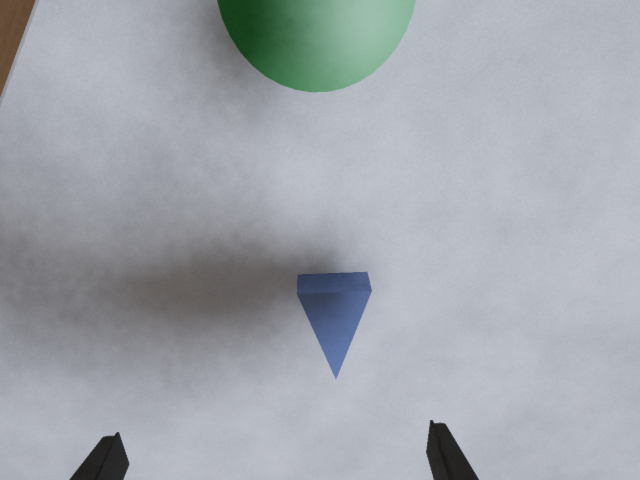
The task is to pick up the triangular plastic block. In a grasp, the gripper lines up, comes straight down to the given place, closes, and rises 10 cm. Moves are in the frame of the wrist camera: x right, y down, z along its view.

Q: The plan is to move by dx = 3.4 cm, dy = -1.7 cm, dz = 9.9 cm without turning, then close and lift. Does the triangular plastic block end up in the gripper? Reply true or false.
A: true

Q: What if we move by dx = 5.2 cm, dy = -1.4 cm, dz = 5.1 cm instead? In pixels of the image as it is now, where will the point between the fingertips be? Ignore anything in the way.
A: (440, 332)

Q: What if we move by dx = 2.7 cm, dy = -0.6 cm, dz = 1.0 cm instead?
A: (388, 397)

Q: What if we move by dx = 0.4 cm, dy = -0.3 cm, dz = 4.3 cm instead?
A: (303, 370)

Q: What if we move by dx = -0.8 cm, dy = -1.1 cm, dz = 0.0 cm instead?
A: (242, 394)

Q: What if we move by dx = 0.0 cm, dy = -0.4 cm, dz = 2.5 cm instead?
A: (285, 386)

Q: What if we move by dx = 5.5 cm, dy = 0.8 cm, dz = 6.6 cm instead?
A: (438, 381)
